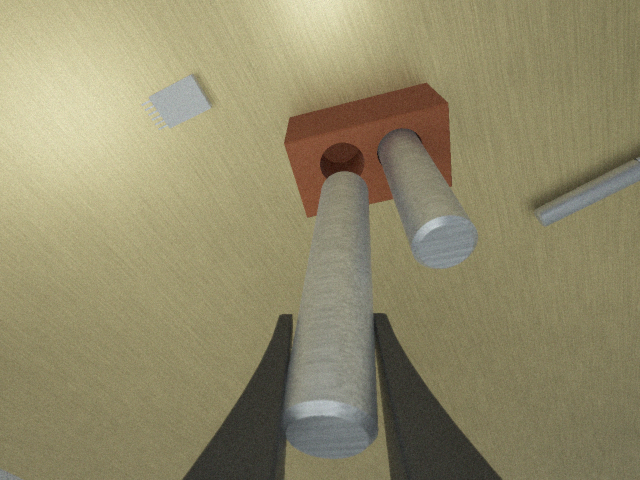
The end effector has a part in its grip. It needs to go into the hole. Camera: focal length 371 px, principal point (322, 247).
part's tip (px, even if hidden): (344, 191)
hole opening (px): (342, 164)
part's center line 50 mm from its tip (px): (338, 275)
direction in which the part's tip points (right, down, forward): [0.08, -0.58, 0.81]
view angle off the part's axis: 27°
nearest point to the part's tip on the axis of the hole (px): (345, 188)
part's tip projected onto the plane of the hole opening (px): (341, 166)
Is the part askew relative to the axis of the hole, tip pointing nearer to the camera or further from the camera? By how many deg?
further, 1°
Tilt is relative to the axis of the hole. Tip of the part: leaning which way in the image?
Right
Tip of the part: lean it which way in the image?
Left
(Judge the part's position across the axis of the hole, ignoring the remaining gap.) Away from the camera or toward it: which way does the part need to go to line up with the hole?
toward
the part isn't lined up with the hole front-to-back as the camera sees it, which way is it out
back, away from the camera
